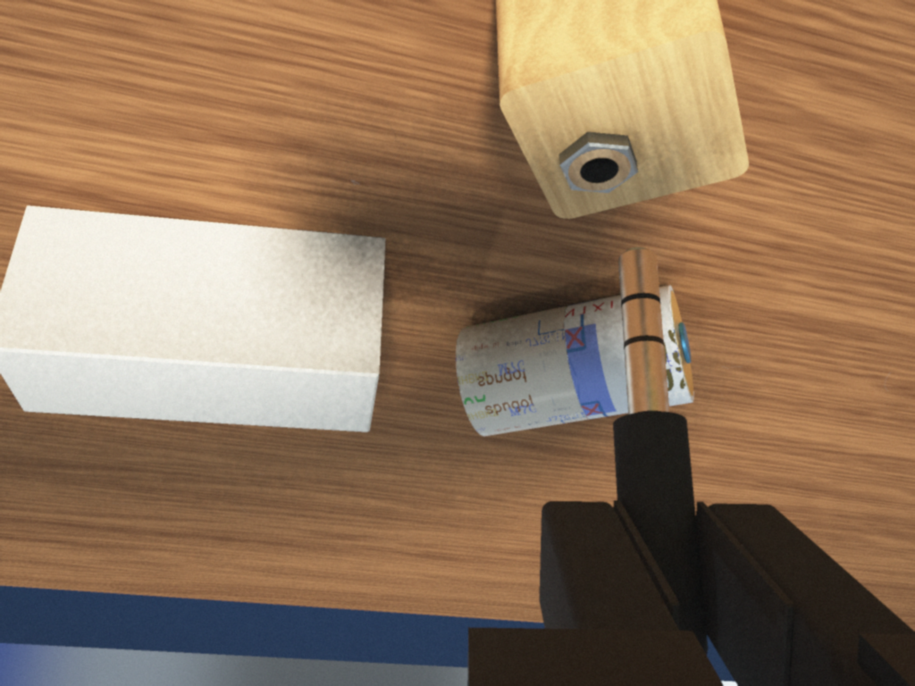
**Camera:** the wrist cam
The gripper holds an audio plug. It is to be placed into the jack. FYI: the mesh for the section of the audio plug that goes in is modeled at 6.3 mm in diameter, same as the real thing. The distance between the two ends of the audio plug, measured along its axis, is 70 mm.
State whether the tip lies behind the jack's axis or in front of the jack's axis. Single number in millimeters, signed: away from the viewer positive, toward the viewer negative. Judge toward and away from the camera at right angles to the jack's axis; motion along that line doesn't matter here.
5

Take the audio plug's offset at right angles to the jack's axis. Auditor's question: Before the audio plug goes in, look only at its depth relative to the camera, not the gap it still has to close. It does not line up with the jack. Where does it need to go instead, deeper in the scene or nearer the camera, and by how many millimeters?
Nearer the camera, 5 mm

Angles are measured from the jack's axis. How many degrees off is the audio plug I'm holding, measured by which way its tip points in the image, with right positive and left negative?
3°

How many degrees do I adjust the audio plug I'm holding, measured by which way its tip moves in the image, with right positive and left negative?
-3°

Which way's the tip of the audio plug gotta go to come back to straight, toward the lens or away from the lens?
Away

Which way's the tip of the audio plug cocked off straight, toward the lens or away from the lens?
Toward
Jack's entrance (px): (599, 170)
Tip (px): (636, 253)
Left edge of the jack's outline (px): (580, 173)
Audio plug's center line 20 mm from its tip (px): (645, 363)
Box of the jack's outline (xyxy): [580, 157, 618, 183]
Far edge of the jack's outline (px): (601, 182)
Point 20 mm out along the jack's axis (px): (609, 264)
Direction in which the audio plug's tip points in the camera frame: [0.02, -0.92, 0.40]
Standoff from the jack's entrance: 15 mm
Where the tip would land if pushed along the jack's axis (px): (627, 184)
